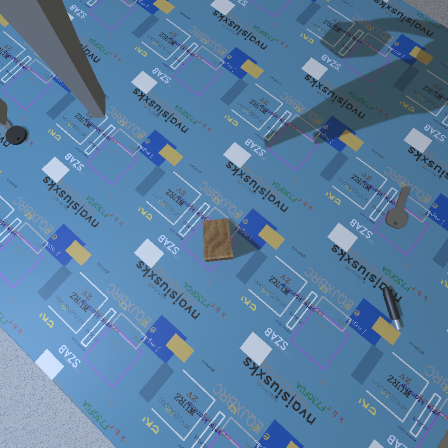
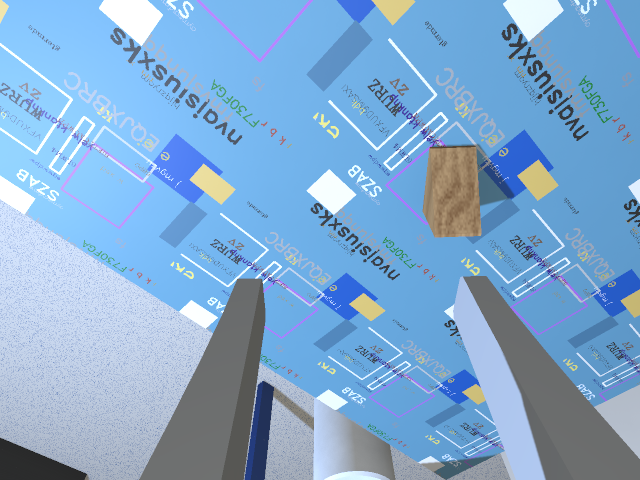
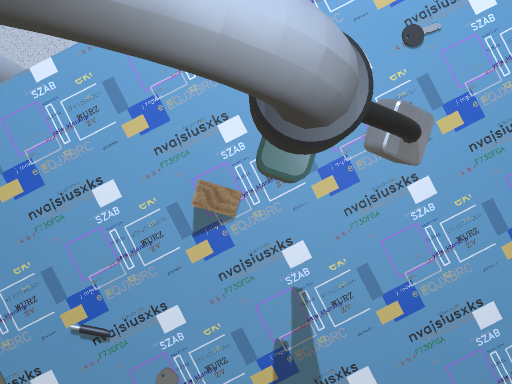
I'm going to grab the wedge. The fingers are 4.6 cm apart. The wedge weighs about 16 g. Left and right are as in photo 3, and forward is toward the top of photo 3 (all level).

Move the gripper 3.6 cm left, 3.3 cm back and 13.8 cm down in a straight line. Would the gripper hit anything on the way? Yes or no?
No
